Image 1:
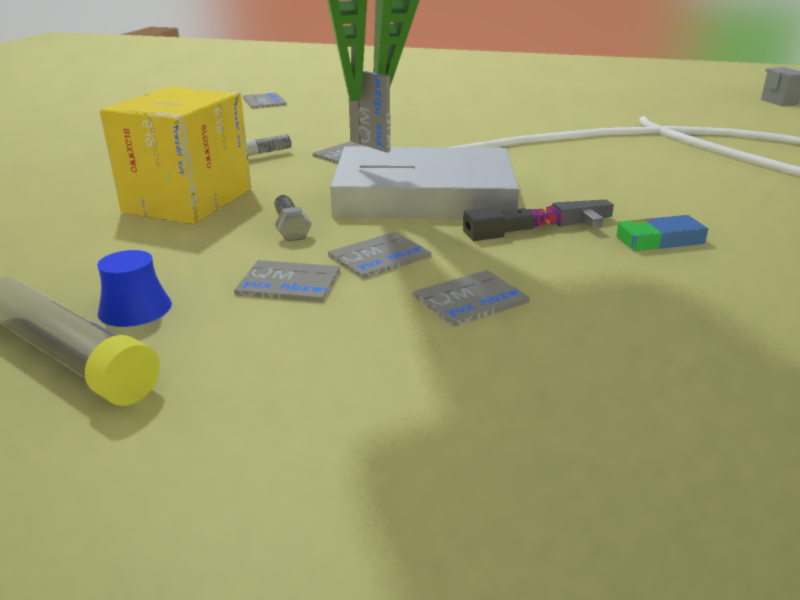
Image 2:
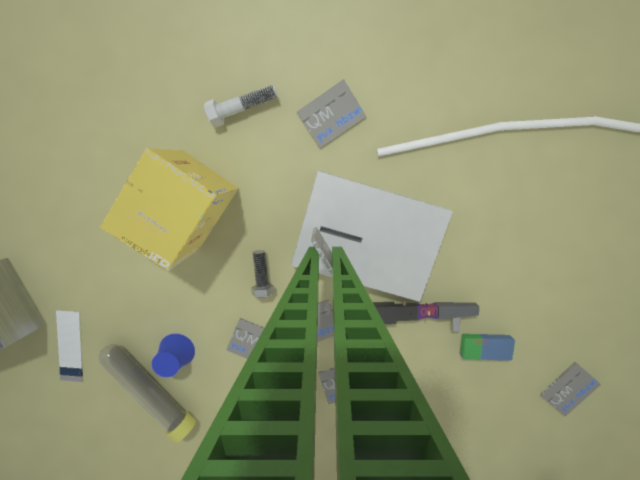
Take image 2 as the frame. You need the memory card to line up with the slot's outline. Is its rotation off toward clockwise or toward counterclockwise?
It's off toward clockwise.
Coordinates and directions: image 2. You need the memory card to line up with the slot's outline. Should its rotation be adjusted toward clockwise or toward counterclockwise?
It should be adjusted toward counterclockwise.
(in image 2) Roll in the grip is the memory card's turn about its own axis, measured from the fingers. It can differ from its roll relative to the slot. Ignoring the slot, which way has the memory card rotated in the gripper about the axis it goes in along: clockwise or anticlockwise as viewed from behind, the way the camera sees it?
anticlockwise
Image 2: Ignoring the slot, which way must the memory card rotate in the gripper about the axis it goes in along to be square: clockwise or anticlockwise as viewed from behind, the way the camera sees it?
clockwise
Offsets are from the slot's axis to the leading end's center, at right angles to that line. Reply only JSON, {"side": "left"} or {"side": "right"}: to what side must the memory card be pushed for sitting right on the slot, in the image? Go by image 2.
{"side": "right"}
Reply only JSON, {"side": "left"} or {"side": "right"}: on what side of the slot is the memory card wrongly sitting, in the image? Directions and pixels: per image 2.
{"side": "left"}
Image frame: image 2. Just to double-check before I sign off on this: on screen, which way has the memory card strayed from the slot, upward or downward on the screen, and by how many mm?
Downward, 4.2 mm
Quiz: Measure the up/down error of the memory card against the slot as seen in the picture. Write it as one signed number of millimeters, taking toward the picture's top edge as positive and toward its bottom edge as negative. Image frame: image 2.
-4.2 mm
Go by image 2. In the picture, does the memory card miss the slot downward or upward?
It misses downward in the picture.
